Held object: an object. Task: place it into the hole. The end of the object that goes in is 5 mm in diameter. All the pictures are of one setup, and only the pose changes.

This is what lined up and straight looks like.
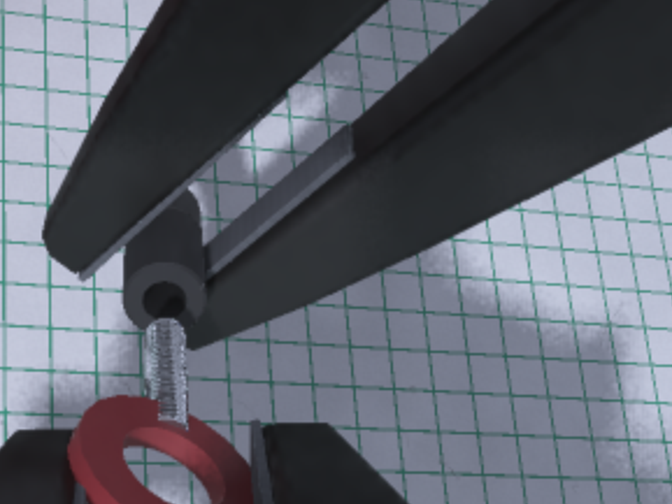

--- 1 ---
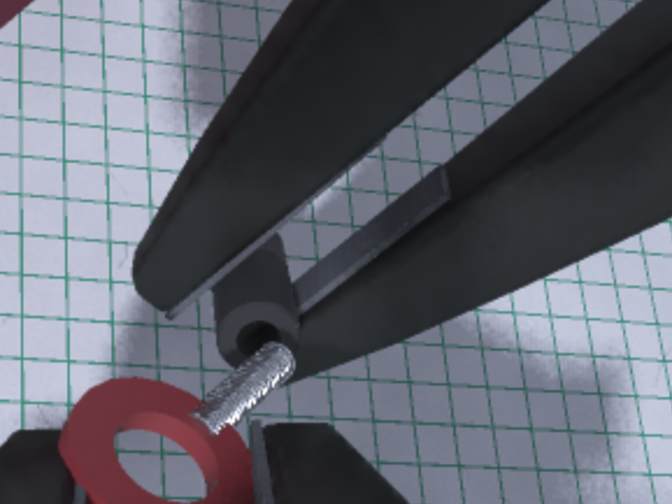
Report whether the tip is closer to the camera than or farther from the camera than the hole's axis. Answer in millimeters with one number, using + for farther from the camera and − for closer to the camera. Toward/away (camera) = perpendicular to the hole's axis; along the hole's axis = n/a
-1.7
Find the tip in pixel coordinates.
[277, 360]
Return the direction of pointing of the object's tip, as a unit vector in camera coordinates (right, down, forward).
[0.53, -0.46, 0.72]

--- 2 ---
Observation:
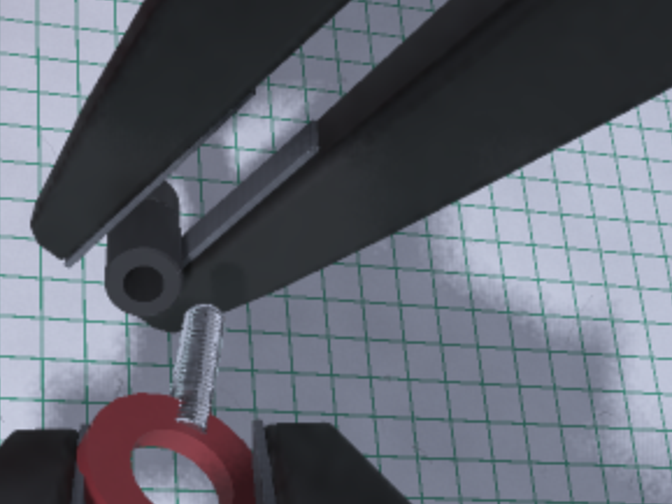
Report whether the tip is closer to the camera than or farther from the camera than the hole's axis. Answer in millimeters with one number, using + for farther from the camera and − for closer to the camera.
-6.1
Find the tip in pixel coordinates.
[204, 319]
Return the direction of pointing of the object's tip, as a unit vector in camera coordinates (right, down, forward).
[0.15, -0.71, 0.69]

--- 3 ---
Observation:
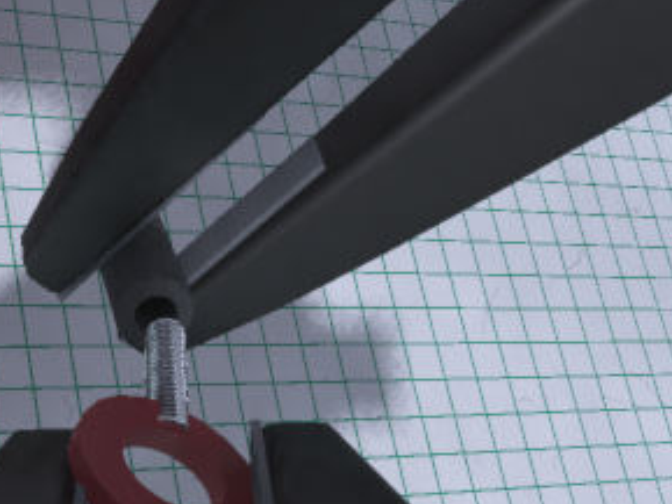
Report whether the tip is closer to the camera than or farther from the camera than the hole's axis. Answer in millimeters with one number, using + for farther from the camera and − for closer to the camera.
-4.4
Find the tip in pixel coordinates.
[165, 334]
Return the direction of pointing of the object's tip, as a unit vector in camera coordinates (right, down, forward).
[0.01, -0.62, 0.78]

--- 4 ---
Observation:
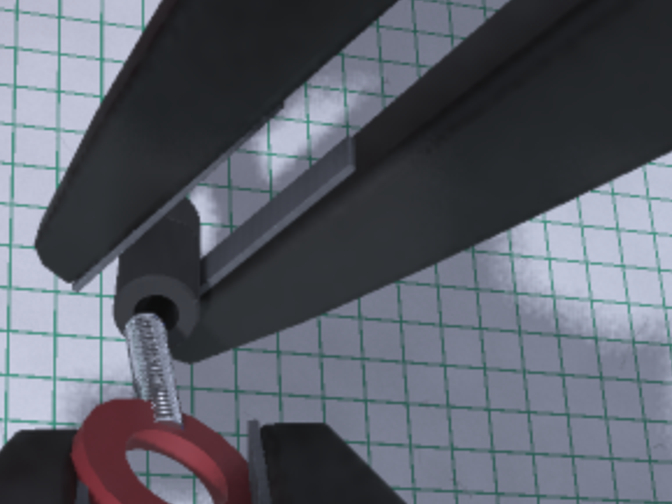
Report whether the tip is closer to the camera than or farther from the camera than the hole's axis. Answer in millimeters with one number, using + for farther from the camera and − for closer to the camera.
0.2
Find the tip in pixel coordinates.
[144, 329]
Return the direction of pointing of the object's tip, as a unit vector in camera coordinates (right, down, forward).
[-0.09, -0.66, 0.75]

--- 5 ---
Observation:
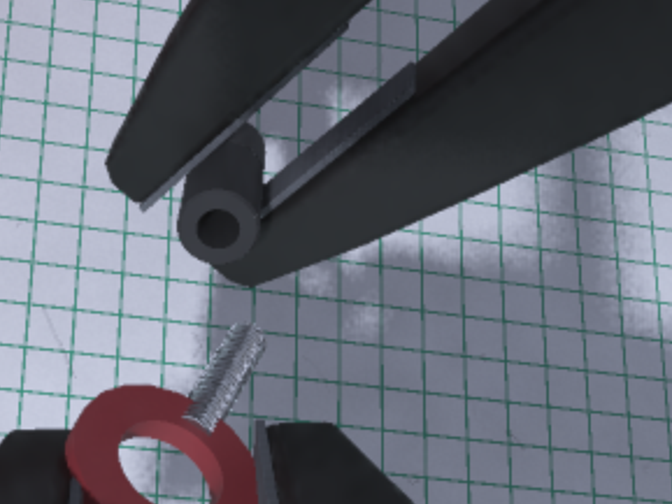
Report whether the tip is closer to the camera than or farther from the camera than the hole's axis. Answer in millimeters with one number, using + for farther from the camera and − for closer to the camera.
5.2
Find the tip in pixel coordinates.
[248, 339]
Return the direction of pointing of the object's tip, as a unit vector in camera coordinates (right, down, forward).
[0.38, -0.59, 0.71]

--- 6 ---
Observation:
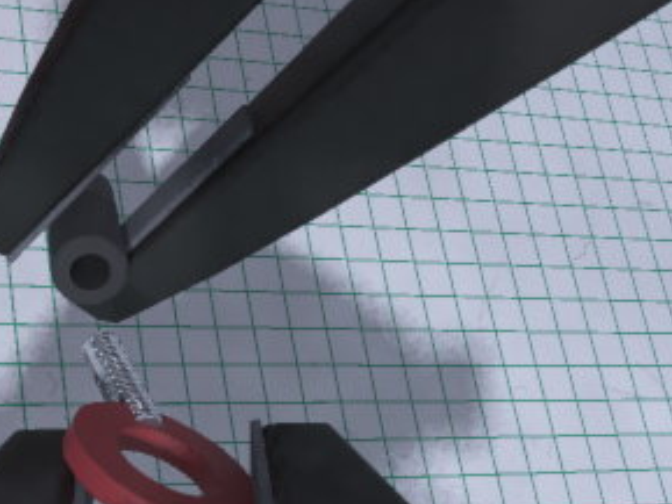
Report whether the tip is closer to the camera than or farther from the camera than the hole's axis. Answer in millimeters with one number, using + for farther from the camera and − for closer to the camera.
-1.5
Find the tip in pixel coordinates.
[101, 347]
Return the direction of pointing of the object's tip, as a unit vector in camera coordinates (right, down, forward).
[-0.25, -0.55, 0.80]

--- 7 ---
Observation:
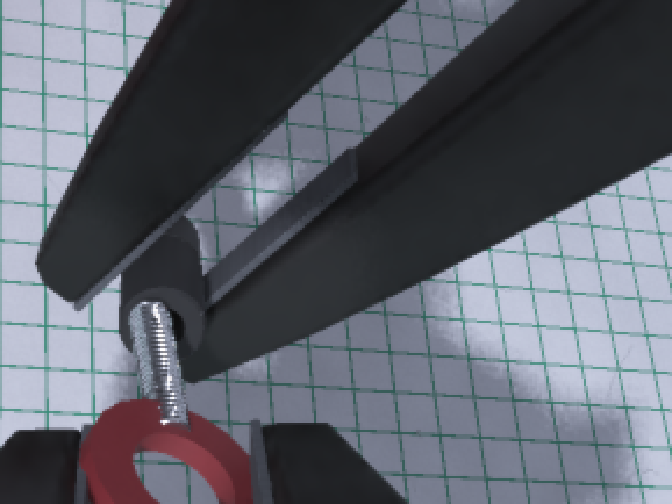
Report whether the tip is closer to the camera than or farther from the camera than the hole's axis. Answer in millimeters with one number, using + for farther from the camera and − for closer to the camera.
-2.5
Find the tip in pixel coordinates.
[149, 315]
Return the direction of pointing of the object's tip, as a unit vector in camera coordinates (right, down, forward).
[-0.10, -0.73, 0.68]
